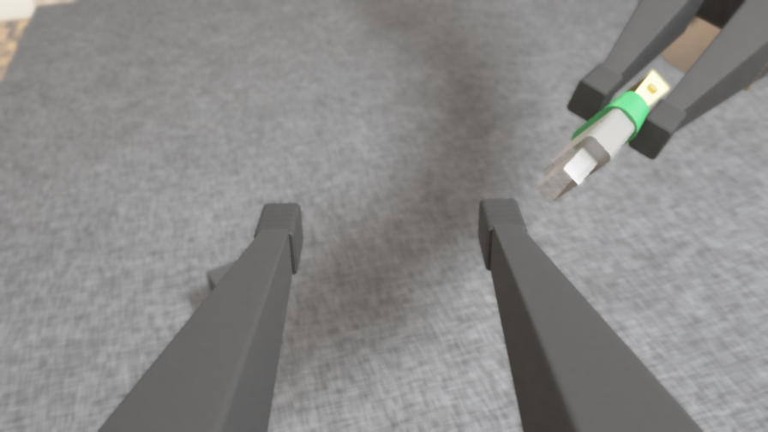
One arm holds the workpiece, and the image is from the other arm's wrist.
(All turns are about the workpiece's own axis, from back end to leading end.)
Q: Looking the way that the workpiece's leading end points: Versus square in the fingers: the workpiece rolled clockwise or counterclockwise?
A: Counterclockwise
